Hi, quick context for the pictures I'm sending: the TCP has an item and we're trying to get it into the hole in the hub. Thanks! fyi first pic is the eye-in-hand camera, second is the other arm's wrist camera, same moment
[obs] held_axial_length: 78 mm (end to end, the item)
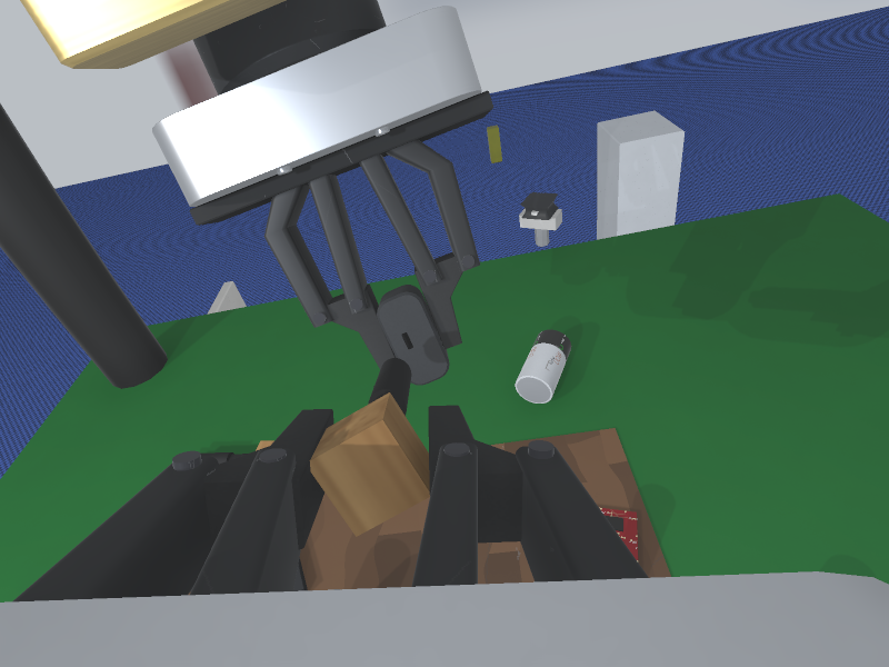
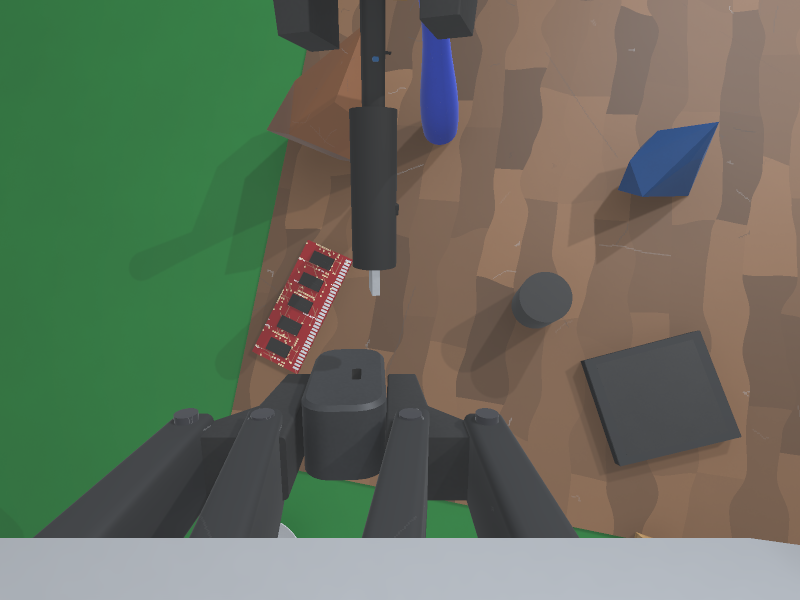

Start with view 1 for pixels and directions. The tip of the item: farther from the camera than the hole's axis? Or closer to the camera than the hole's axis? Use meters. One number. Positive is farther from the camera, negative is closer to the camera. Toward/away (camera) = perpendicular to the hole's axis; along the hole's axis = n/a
0.0042
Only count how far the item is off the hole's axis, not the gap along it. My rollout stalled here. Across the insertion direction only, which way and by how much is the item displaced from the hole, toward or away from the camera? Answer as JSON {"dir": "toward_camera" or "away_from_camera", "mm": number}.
{"dir": "away_from_camera", "mm": 4.2}
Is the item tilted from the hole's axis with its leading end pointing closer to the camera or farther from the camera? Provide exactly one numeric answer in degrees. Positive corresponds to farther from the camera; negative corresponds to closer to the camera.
4
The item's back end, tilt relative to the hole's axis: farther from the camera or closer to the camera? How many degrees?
4° closer
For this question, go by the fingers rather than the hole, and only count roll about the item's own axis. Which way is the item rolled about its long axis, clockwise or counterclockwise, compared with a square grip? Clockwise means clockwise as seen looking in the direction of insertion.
Counterclockwise
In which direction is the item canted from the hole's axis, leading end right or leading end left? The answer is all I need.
Right
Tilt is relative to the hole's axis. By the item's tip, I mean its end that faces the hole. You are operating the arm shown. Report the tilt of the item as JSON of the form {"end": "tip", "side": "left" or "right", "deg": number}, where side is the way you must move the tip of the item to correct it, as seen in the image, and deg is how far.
{"end": "tip", "side": "left", "deg": 2}
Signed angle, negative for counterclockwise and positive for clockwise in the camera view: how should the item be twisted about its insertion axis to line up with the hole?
7°
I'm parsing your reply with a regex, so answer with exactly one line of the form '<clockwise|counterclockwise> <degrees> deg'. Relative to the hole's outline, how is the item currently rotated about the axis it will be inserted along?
counterclockwise 7 deg
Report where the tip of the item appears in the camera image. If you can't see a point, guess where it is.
(397,368)
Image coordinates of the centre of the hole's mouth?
(407,341)
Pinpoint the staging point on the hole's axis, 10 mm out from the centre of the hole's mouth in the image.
(407,348)
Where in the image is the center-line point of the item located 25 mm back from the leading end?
(391,391)
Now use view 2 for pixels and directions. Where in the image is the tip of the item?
(374,292)
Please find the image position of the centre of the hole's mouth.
(356,373)
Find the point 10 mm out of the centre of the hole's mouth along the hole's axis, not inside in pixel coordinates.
(355,333)
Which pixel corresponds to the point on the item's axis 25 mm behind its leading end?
(373,181)
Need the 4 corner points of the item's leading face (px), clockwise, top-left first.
(369,288), (376,288), (380,295), (372,296)
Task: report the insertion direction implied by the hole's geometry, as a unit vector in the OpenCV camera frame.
[0.00, 0.97, 0.22]
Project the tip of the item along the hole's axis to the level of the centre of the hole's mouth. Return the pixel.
(375,369)
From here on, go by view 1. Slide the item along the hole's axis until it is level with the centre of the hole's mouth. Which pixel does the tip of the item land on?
(399,350)
